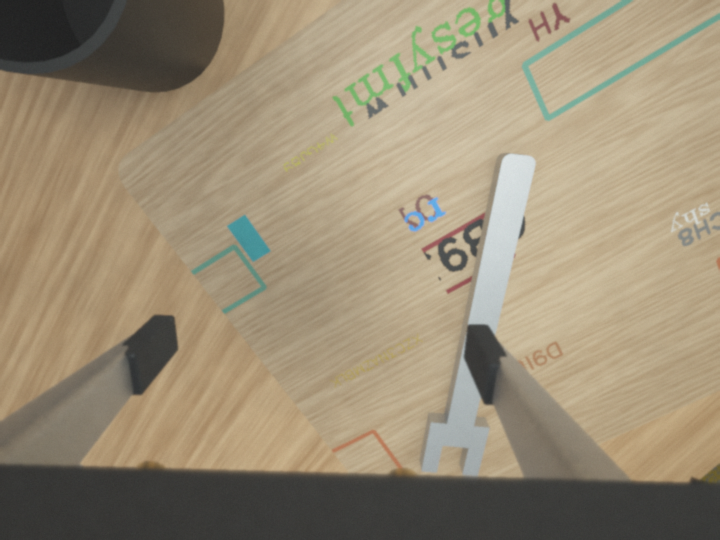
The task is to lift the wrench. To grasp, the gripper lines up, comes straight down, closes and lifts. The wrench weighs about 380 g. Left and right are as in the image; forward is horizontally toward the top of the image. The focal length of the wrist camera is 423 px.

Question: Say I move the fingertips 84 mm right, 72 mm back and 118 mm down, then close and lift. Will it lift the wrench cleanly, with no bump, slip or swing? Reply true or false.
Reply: false

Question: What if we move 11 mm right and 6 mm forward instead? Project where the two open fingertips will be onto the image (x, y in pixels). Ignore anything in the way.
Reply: (211, 313) and (503, 322)
